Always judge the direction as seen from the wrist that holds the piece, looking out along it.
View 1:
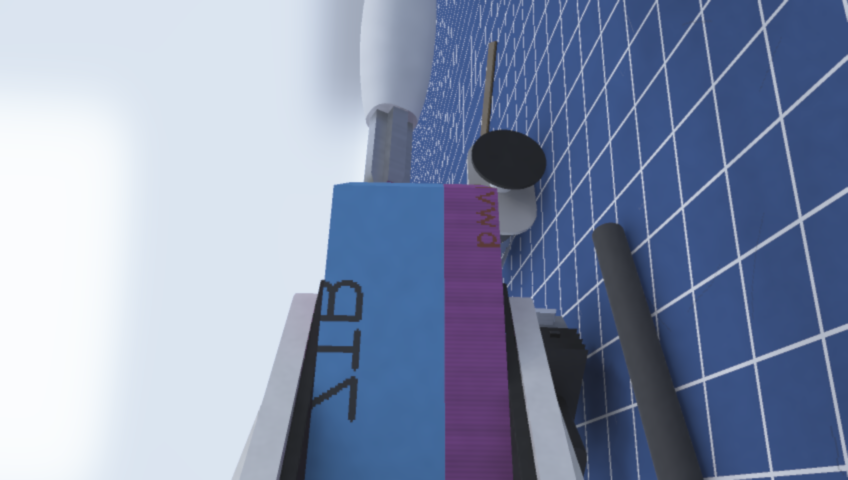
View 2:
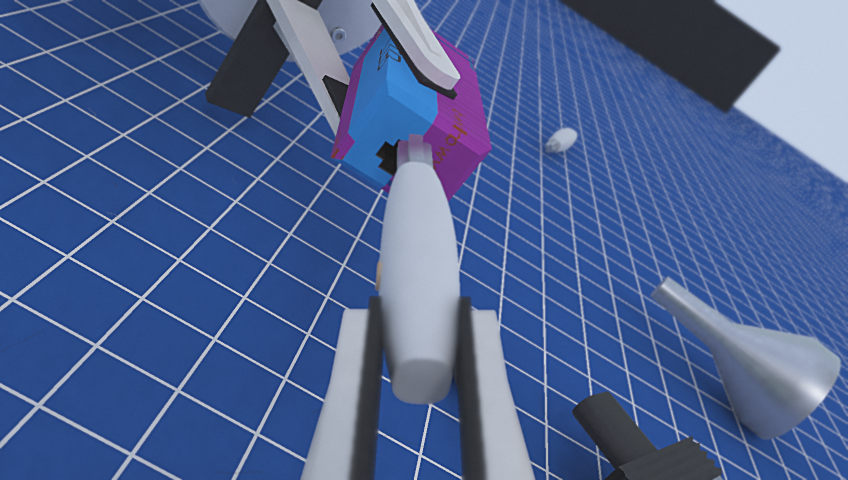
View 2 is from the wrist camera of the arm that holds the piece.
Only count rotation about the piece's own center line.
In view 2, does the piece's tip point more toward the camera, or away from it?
Away
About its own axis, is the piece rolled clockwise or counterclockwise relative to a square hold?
Clockwise
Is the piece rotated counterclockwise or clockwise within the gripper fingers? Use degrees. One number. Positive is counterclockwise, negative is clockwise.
-6.7
